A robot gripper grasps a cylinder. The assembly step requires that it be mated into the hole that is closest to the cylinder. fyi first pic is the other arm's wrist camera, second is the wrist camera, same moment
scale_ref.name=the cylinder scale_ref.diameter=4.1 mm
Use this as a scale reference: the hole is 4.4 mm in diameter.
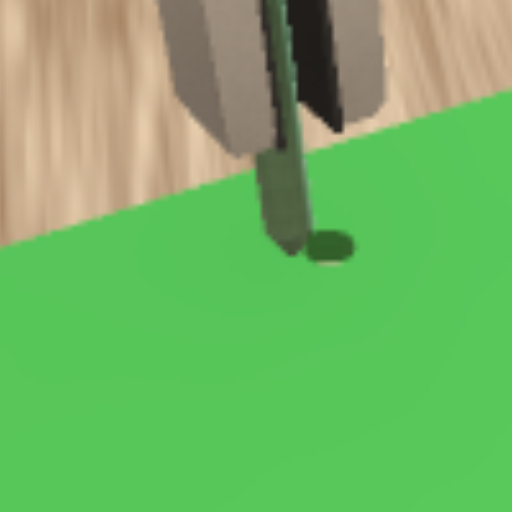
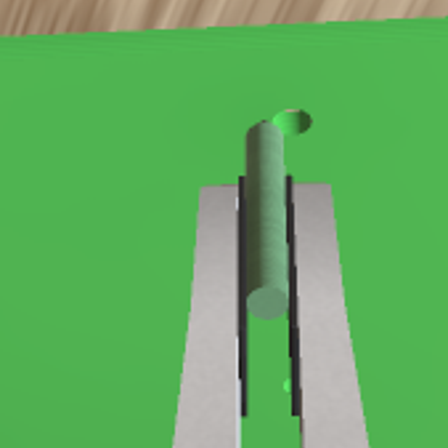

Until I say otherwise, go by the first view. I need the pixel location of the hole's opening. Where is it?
[328, 246]

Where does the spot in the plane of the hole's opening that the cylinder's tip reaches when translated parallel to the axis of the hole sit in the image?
[292, 256]

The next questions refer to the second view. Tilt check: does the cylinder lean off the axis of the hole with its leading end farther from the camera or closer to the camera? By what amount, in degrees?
Farther, 13°

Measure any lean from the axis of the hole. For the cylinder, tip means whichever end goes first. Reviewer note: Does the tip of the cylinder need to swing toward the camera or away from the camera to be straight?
The tip needs to swing 13° toward the camera.

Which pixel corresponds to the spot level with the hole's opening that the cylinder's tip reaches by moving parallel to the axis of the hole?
[264, 121]

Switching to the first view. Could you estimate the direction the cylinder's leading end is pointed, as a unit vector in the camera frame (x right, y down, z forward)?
[0.12, 0.89, 0.45]

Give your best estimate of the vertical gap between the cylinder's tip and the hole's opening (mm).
0.3 mm

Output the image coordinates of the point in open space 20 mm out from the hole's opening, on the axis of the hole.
[326, 45]

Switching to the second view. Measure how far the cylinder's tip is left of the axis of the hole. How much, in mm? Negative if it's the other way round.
+3.1

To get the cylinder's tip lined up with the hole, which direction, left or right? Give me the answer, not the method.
Right

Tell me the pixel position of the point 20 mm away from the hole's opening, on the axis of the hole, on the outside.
[300, 278]

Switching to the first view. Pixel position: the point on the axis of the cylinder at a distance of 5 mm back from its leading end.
[285, 199]

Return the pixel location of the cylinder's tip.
[292, 253]

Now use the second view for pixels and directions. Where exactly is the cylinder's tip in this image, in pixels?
[264, 123]

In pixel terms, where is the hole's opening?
[292, 122]

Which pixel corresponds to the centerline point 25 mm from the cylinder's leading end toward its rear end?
[267, 285]

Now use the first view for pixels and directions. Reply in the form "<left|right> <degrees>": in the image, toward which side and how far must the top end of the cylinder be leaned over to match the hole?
right 6
